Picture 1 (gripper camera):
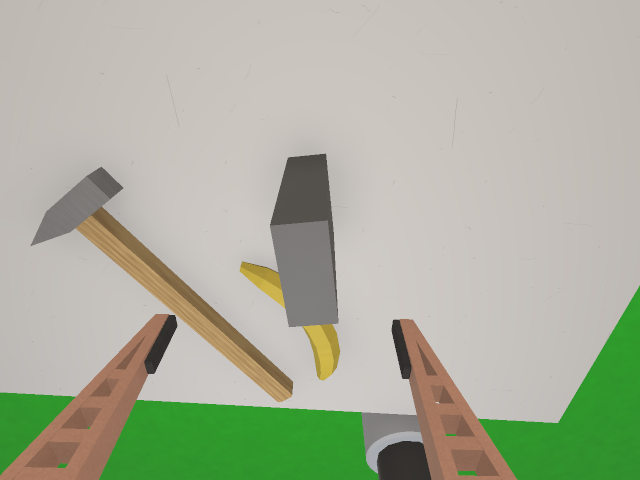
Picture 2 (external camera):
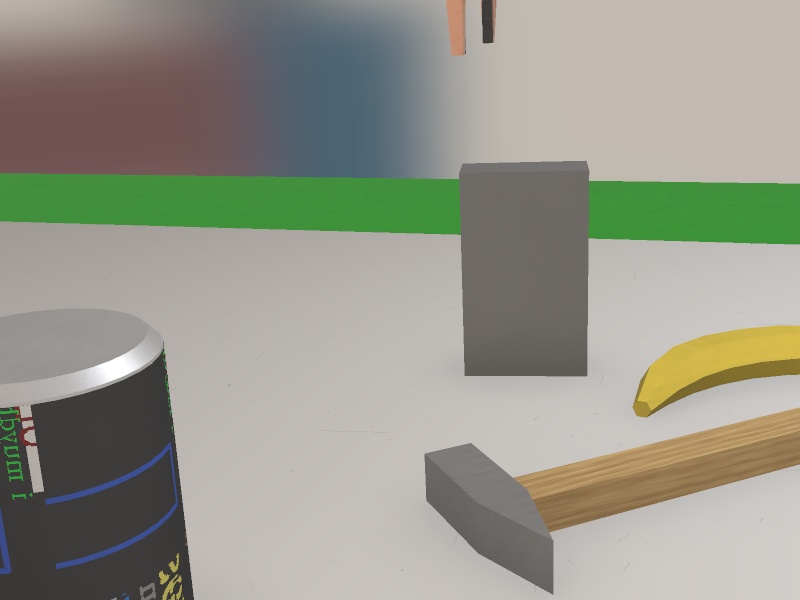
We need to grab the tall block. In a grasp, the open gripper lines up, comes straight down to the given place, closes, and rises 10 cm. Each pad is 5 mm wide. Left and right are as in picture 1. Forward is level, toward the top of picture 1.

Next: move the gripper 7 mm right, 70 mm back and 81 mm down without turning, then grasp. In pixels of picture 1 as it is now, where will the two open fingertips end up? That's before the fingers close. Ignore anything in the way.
(250, 318) and (372, 320)

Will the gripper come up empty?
Yes

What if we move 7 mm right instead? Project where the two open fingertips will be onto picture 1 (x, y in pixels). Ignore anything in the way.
(195, 320) and (410, 324)

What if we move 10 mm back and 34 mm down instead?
(206, 285) and (377, 289)
